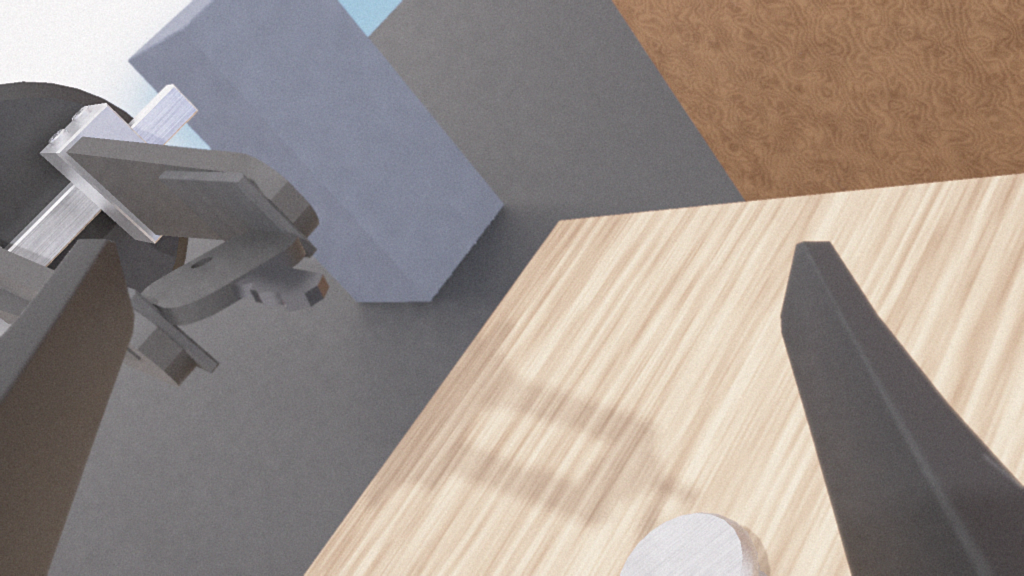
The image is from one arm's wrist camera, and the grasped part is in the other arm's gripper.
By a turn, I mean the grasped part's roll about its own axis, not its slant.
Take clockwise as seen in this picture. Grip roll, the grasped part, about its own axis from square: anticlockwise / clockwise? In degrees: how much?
Clockwise, 19°
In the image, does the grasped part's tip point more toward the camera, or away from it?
Toward
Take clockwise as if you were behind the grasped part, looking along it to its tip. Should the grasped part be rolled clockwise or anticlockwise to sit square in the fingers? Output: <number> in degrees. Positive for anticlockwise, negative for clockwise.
-19
